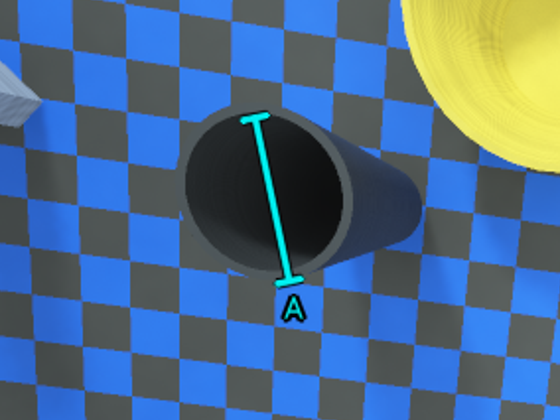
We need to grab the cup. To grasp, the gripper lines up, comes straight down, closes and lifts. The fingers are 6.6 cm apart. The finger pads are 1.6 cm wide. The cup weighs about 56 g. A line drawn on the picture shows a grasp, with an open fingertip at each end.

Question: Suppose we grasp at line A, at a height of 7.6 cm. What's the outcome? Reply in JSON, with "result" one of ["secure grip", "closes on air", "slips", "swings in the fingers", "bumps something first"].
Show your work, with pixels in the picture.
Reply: Open fingertips: (255, 117) and (289, 281)
Way in: clear.
The fingers overlap it by 2.8 cm from their tips.
Width at the pads: 5.9 cm
Once gripped, the pads press on it about 10° from head-on.
Weight: about 56 g
Center of mass: (337, 200), 1.5 cm horizontally from the middle of where it's gripped
The pads can hold that.
Answer: {"result": "secure grip"}
